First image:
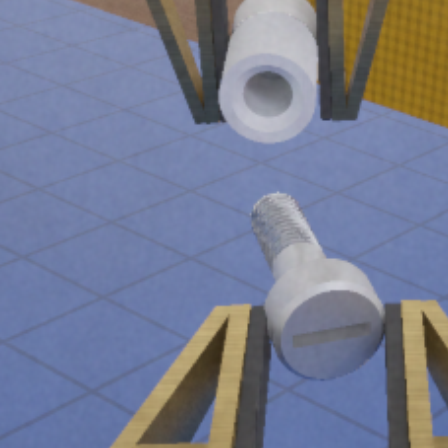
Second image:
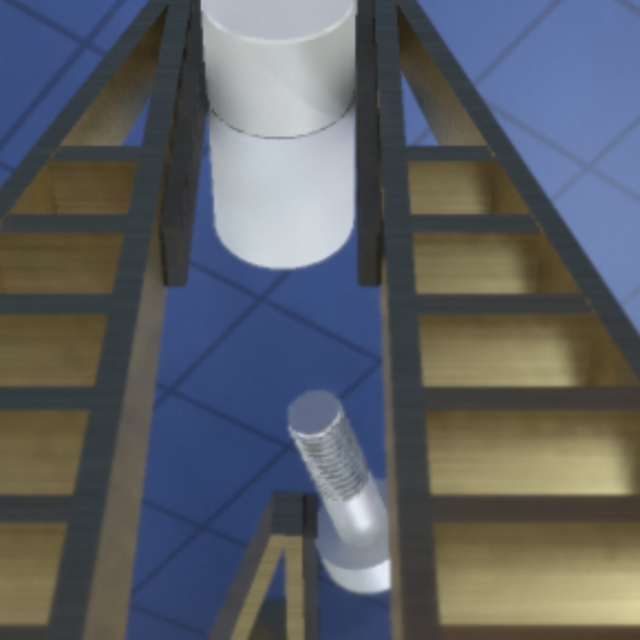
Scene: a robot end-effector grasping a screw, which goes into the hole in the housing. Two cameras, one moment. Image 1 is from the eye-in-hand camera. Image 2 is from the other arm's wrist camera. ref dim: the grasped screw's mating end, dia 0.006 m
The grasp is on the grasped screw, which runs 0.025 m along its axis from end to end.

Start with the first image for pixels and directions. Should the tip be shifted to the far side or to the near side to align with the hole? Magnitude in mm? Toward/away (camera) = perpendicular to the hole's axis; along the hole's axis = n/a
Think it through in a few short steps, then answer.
The first image: tip at [275, 215], hole at [267, 99]
The second image: tip at [313, 412], hole at [284, 217]
Let g be the gap along the axis, d the offset away from the first image's camera, and s the offset to the right in the first image
s ≈ 2.5 mm
In the first image it looks 12.6 mm out along the axis: 0.41 g + 0.91 d - 0.02 s = 12.6
In the second image it looks 19.9 mm out along the axis: 0.71 g - 0.7 d - 0.08 s = 19.9
Solving: g = 29.1 mm, d = 0.8 mm
=> near side, 0.8 mm
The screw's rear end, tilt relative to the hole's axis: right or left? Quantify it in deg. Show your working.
Tip at [275, 215]
20 mm back along its center line: [319, 307]
If it were straight, that would be at [265, 311]
The difference has a component of 52.8 px right
At about 10.03 px/mm, that's 52.8 / 10.03 = 5.3 mm
Its rear end leans asin(5.3 / 20) = 15° that way, so its tip points left
=> right, 15 degrees
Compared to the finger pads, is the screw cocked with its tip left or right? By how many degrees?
left, 15 degrees
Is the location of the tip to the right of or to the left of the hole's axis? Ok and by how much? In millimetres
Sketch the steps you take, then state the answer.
Tip at [275, 215], hole at [267, 99]
Gap along the axis ≈ 29.2 mm
Pushed straight in, it lands at [286, 108]
Its miss has a component of 19.5 px right
Scale that way ≈ 7.71 px/mm
Offset = 19.5 / 7.71 = 2.5 mm
=> right, 2.5 mm
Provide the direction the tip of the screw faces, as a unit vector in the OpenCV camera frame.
[-0.29, -0.50, 0.81]
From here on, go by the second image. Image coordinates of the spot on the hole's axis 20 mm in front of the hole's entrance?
[288, 363]
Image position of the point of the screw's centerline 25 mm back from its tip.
[374, 548]
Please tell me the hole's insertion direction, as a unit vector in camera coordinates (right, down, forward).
[0.00, -0.80, -0.60]
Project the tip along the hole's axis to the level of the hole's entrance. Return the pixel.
[310, 207]
